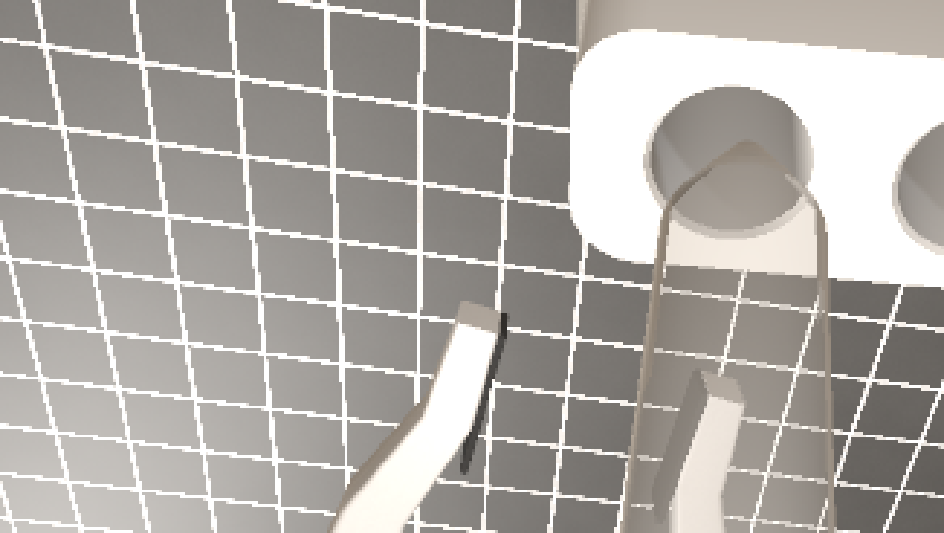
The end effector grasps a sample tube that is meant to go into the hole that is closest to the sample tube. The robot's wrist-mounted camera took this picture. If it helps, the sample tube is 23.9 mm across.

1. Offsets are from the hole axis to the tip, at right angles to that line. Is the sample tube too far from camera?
No
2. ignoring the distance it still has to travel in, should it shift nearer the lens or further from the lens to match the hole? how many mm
further from the lens, 2.8 mm
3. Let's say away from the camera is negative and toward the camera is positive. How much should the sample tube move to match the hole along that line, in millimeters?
-2.8 mm
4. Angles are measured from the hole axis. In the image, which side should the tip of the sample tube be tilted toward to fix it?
Left
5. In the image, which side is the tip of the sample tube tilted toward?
Right
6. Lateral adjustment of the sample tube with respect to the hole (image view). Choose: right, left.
Left
